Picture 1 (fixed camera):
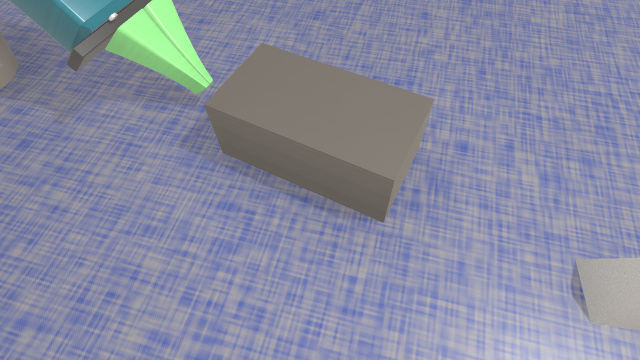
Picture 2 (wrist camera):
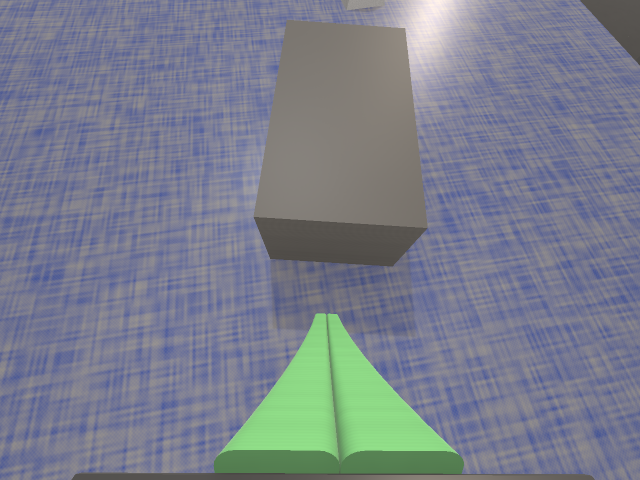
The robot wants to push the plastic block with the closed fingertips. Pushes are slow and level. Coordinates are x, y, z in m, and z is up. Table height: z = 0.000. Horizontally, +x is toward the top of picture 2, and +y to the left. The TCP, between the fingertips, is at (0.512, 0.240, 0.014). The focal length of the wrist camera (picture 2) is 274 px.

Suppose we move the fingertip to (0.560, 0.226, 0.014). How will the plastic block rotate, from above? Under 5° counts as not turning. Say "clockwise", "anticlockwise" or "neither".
anticlockwise
